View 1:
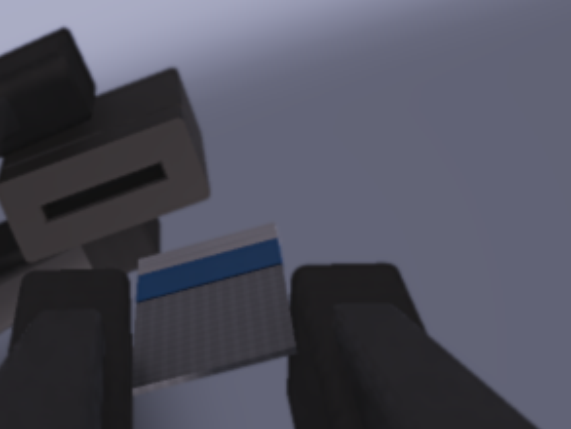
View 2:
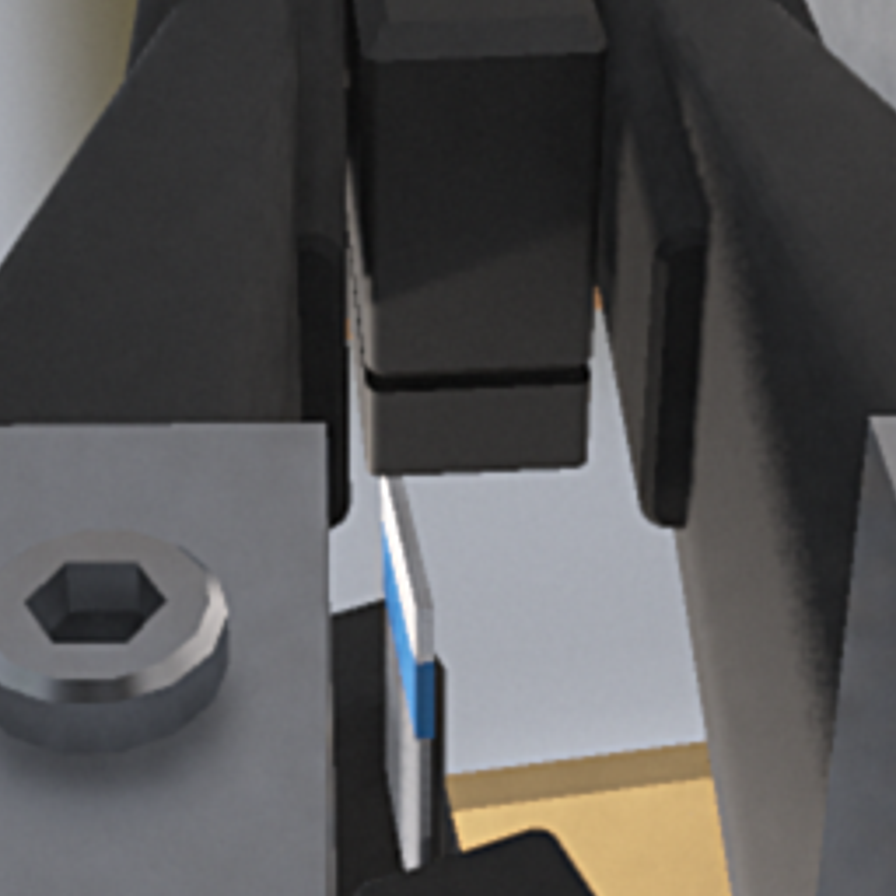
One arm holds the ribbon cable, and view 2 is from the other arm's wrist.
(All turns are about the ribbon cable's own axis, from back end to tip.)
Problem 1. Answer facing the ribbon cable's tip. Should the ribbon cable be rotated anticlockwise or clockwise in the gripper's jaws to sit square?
anticlockwise
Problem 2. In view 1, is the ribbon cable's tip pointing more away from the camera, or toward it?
away
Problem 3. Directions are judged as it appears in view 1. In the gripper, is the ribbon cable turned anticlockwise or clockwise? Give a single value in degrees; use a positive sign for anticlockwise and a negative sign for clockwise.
16
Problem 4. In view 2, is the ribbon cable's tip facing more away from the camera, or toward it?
toward
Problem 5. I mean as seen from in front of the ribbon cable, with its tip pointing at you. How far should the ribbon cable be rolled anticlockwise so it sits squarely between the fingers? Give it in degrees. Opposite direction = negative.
16
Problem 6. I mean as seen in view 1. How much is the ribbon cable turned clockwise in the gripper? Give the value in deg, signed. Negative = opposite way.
-16
